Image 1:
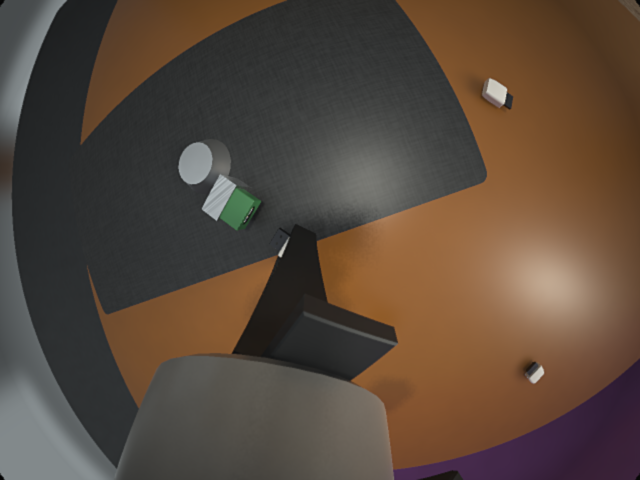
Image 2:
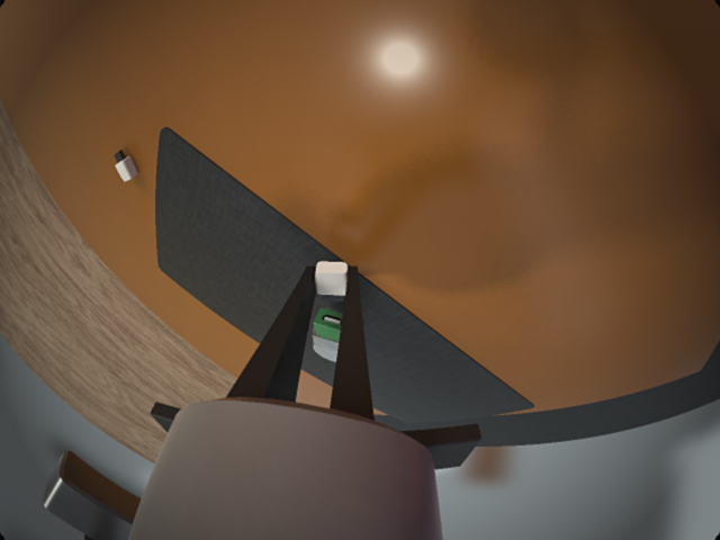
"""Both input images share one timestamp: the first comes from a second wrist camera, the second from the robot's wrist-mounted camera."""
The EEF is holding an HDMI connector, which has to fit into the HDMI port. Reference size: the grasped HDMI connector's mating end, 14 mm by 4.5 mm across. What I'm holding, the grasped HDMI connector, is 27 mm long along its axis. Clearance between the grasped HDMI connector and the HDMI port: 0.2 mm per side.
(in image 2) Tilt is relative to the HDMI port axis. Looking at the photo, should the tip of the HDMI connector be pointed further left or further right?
It should be pointed further right.
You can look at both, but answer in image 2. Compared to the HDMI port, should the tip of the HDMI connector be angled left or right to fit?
Right.
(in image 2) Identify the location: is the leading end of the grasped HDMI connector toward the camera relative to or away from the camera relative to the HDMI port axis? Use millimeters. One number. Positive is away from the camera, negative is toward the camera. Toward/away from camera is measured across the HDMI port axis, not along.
1.0
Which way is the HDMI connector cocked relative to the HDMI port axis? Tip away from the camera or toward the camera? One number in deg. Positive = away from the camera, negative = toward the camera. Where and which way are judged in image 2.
-3
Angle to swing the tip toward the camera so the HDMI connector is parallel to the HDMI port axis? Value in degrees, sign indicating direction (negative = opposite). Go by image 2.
-3
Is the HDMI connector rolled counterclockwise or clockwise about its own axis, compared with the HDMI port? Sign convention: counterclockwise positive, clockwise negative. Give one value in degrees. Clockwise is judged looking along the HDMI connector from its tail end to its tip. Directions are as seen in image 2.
17
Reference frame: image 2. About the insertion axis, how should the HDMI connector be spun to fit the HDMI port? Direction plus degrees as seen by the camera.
CW 17°
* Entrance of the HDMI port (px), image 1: (249, 215)
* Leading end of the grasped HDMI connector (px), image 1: (274, 235)
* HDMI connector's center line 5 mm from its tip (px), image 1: (281, 239)
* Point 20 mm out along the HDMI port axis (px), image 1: (272, 232)
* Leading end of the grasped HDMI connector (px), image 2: (332, 298)
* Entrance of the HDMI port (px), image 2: (332, 319)
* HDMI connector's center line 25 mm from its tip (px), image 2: (331, 269)
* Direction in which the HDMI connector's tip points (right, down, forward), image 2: [-0.05, 0.73, 0.69]
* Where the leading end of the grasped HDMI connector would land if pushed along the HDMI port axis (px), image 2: (335, 317)
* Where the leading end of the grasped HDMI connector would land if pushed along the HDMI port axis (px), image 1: (249, 217)
